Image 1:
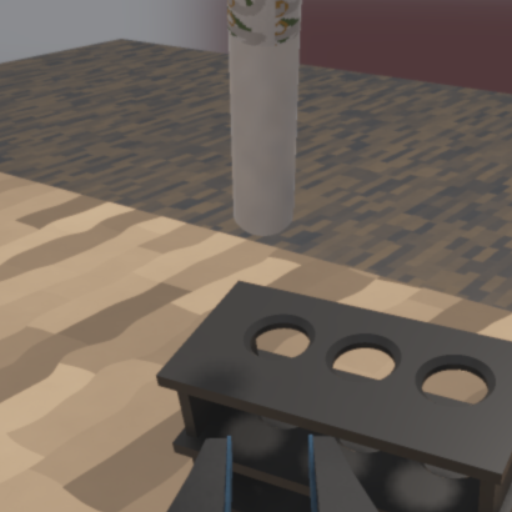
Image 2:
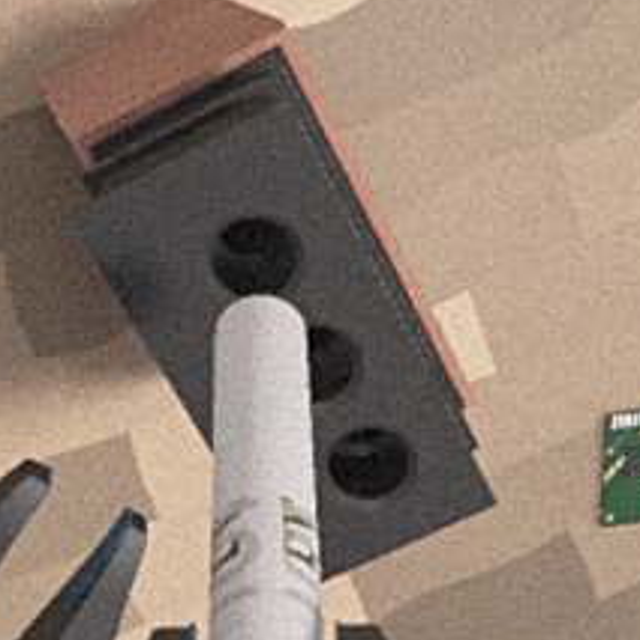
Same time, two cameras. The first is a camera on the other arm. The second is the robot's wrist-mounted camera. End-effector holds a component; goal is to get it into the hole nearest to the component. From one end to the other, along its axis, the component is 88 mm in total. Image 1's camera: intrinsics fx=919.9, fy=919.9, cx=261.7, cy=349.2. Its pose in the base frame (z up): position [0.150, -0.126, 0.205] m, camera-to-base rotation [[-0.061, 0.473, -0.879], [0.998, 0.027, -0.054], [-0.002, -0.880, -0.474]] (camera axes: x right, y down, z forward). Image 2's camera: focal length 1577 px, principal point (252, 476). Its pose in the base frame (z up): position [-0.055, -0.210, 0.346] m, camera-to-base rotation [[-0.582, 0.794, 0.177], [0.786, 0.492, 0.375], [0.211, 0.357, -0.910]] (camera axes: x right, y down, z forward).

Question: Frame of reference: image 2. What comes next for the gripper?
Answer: Swing the component's tail end 12° towards the camera, pivoting on its tip. Move the component 1 mm left and 1 mm away from the camera. Then push it straight in.
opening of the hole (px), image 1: (279, 336)
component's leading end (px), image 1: (263, 217)
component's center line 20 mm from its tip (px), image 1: (263, 139)
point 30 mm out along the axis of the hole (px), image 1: (265, 225)
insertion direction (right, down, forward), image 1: [0.11, 0.77, 0.63]
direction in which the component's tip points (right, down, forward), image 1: [0.00, 0.65, 0.76]
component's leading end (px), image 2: (260, 329)
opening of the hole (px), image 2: (253, 262)
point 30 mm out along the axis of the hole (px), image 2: (256, 334)
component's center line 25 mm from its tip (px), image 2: (262, 438)
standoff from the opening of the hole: 31 mm
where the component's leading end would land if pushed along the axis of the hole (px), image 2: (256, 255)
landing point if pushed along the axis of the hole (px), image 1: (277, 333)
